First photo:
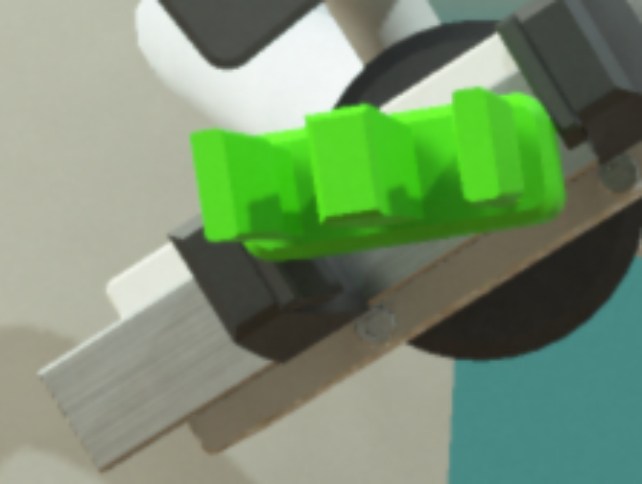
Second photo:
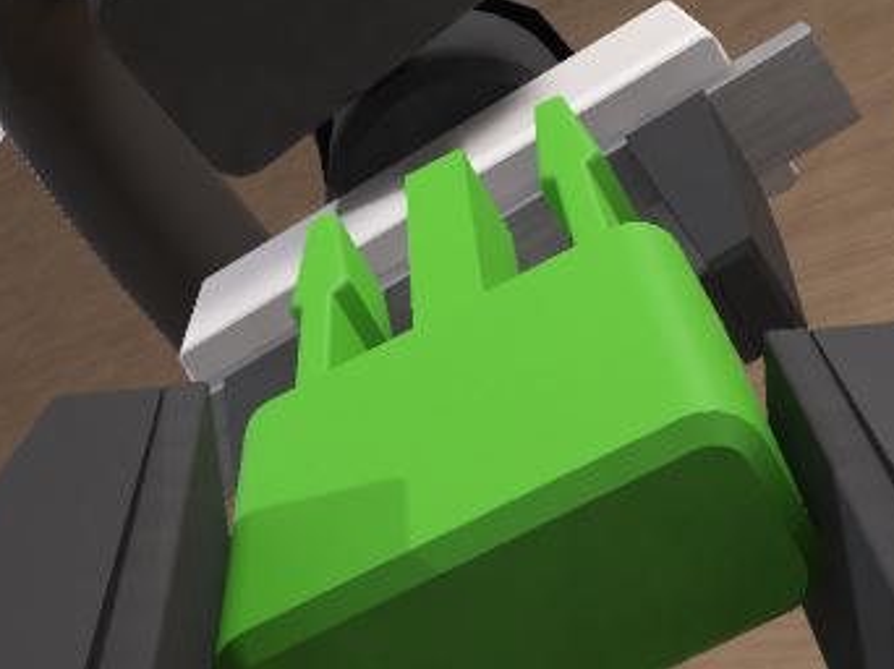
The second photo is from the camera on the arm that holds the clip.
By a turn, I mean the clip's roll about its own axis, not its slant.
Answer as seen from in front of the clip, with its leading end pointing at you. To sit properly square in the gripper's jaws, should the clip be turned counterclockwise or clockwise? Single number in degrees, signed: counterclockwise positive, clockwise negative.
23
